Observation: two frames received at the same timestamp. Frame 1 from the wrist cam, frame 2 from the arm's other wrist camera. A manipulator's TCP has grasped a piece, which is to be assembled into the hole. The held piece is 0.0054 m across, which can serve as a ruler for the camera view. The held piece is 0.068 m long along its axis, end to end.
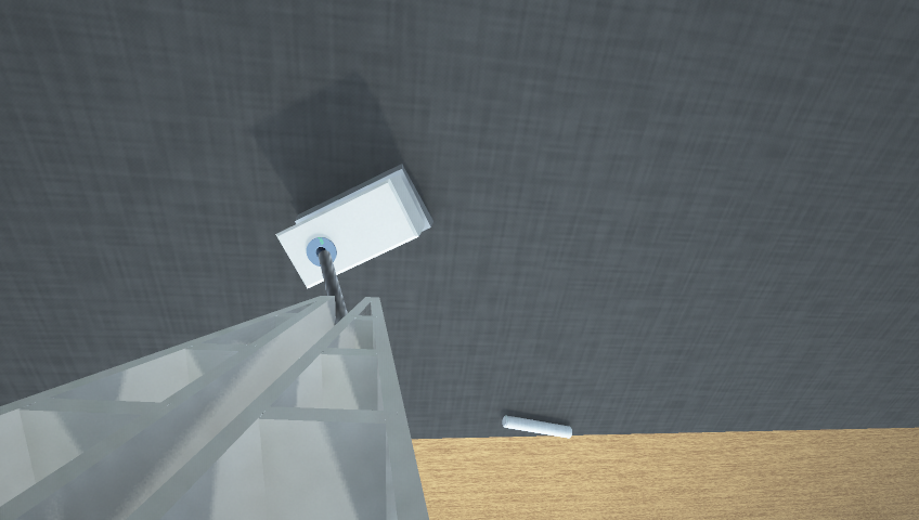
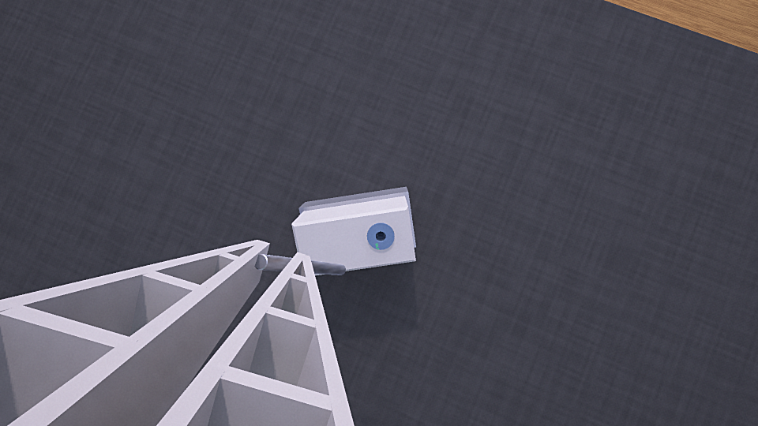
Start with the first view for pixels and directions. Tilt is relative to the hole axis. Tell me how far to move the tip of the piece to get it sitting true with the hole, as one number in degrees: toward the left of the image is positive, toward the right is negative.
-23°
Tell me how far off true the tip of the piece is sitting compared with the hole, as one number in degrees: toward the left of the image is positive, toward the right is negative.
23°
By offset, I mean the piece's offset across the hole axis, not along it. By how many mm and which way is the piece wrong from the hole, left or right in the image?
17 mm right
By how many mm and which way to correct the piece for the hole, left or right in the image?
17 mm left
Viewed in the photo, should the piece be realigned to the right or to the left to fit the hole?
Left
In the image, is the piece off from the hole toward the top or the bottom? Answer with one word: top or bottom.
top
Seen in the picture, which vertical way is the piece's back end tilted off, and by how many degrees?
Down, 15°
